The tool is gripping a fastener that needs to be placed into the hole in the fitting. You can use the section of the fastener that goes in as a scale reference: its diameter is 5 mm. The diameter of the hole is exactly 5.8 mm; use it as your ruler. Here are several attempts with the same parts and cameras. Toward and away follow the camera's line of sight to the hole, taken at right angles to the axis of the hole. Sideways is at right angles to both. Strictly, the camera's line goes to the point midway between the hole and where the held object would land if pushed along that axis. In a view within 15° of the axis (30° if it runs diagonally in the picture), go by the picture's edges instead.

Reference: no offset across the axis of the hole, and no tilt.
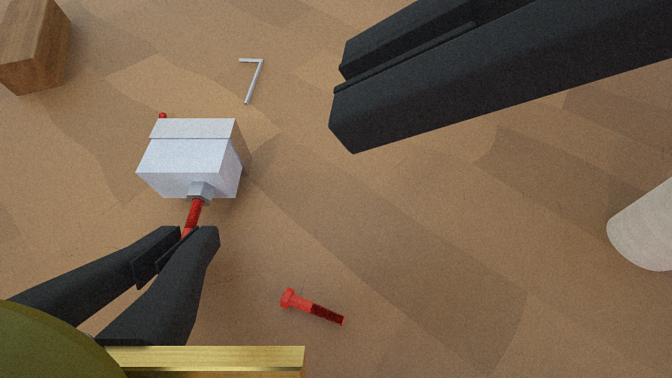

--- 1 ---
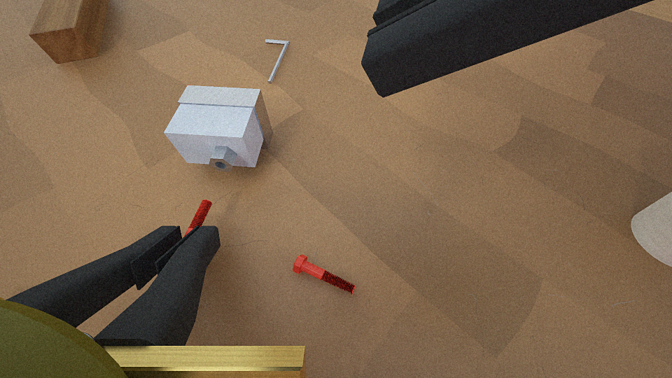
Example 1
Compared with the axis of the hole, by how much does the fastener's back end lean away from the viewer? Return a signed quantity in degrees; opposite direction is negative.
3

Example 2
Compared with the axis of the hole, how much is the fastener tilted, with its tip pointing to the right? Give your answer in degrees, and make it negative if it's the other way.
4

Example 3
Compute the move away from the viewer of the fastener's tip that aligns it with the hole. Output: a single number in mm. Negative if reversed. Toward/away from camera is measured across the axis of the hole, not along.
-6.7

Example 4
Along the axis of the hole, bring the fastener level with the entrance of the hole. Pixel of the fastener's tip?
(219, 171)

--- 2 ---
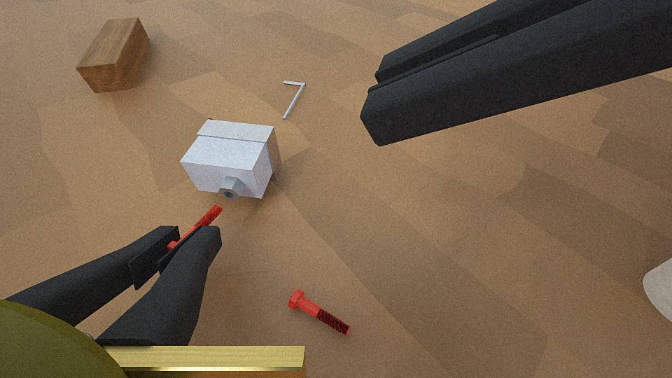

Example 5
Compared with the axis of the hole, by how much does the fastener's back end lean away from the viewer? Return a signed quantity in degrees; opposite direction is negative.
-2

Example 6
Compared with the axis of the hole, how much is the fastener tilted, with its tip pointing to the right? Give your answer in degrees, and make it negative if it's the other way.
15

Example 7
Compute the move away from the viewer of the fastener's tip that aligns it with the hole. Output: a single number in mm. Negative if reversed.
0.3

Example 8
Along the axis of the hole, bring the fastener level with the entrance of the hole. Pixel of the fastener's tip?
(226, 193)

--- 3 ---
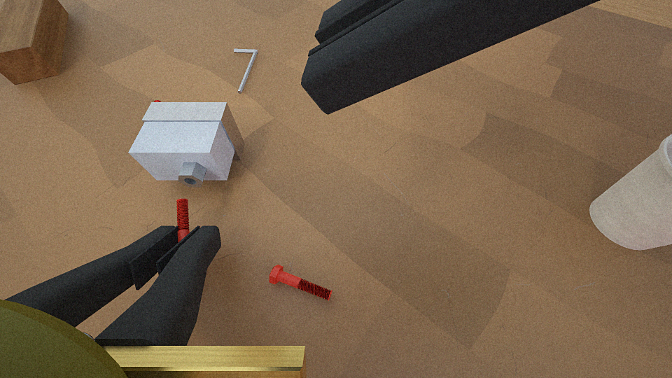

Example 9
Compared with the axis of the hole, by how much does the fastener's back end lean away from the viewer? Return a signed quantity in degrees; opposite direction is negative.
4

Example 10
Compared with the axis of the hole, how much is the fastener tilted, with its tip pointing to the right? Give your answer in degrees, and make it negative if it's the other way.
-18

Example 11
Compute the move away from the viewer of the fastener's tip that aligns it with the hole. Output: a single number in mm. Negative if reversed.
1.5

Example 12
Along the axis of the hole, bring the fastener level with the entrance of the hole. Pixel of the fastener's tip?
(189, 179)

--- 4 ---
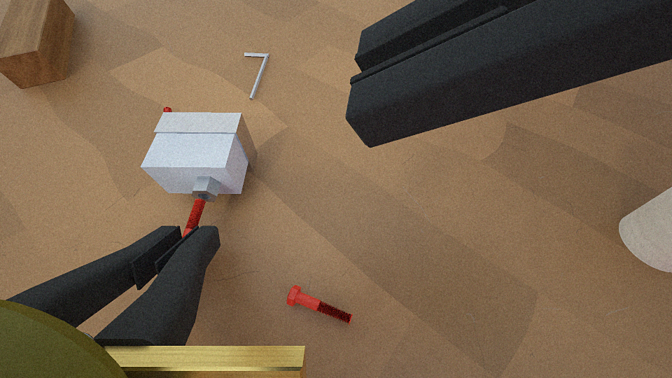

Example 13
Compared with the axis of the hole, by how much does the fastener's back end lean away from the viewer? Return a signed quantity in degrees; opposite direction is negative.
3

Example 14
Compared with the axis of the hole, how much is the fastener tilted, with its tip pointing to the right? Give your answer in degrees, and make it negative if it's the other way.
1

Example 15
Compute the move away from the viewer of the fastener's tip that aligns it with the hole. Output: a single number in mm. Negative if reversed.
-2.8

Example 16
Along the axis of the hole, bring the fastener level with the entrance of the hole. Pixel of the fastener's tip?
(201, 198)
